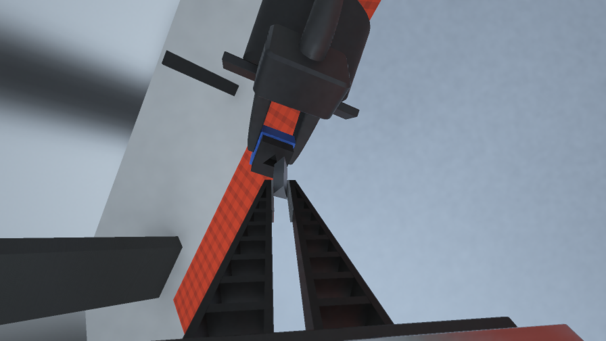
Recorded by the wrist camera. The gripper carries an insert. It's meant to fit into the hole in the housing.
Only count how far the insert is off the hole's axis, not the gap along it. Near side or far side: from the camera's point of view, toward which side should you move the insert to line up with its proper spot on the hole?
Far side
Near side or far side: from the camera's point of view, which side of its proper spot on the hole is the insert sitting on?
Near side
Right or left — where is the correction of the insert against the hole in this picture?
Left
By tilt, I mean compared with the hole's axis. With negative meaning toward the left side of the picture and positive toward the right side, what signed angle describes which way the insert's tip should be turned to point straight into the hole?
-2°
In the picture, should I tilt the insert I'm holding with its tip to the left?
Yes
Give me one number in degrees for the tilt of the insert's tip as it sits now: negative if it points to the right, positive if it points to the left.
-2°
